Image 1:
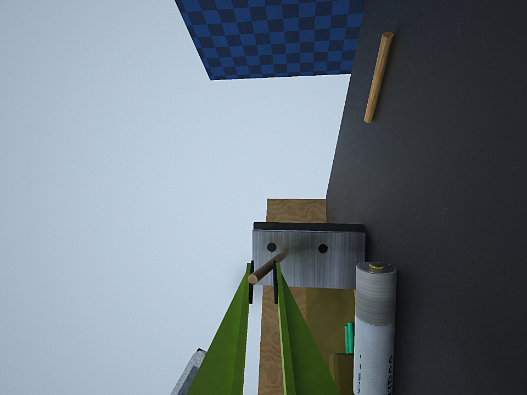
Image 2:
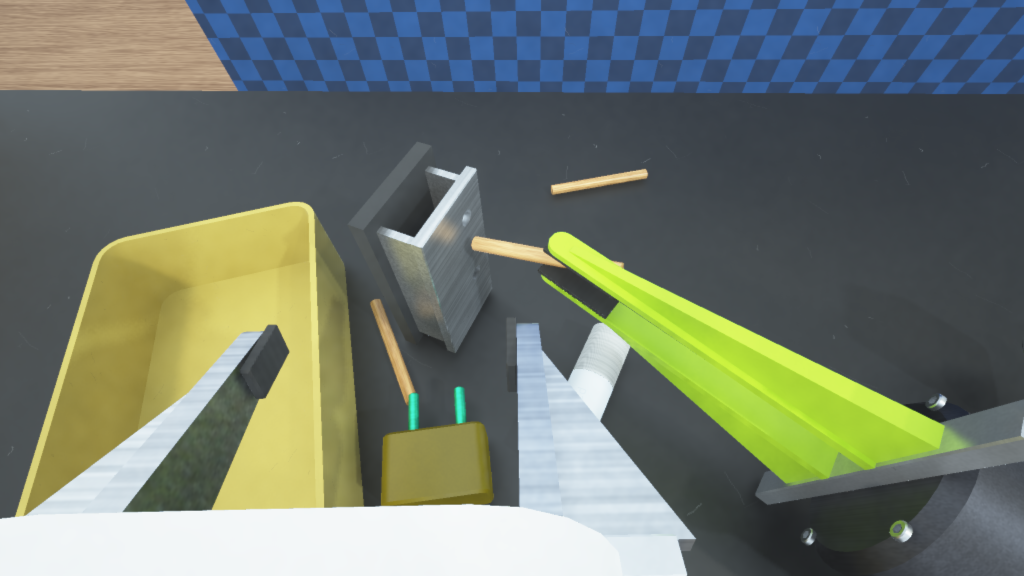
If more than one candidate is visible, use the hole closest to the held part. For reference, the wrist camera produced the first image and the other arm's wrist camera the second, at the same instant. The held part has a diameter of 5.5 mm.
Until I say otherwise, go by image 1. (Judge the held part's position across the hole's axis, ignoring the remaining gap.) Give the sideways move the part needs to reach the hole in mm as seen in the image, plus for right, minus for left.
-8.6 mm
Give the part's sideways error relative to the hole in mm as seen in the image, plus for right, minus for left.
+8.6 mm
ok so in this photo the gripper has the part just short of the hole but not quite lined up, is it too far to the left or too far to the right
too far to the right
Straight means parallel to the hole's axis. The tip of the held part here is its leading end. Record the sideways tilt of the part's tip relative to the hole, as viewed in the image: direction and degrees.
Right, 12°
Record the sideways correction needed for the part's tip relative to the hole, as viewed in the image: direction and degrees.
Left, 12°
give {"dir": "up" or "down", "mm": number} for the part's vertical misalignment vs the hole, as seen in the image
{"dir": "down", "mm": 3.9}
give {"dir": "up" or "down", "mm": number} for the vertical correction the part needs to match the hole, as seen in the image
{"dir": "up", "mm": 3.9}
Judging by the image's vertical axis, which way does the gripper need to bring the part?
Up
